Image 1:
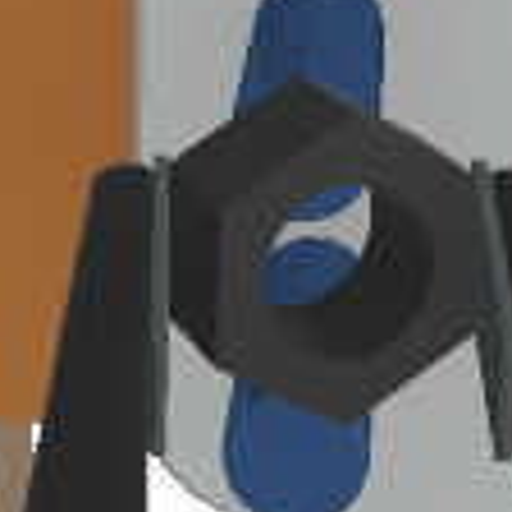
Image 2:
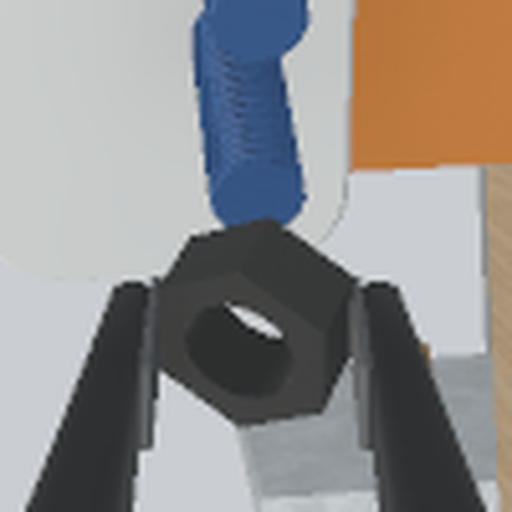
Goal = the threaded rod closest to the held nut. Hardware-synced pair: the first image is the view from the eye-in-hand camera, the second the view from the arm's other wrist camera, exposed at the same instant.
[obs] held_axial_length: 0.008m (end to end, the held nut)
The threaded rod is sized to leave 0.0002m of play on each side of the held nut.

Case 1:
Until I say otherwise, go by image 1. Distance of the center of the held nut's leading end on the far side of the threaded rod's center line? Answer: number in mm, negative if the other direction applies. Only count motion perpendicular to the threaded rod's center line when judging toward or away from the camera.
-0.1

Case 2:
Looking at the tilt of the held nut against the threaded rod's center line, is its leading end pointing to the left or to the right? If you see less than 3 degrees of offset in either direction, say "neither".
Left
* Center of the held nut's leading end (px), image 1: (291, 223)
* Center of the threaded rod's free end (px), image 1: (301, 151)
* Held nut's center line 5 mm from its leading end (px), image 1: (325, 251)
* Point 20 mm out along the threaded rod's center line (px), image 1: (285, 260)
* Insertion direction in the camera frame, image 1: [0.11, -0.19, 0.98]
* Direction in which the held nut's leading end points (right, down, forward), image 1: [-0.34, -0.19, 0.92]
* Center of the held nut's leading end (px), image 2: (271, 292)
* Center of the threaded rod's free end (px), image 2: (258, 199)
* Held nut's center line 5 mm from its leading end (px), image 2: (252, 327)
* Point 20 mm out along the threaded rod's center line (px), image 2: (279, 338)
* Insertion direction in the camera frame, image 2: [-0.09, -0.51, 0.86]
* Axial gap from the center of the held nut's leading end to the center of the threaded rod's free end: 13.9 mm
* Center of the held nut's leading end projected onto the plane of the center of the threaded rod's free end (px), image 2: (257, 199)
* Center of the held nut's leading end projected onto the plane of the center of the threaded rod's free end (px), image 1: (302, 150)
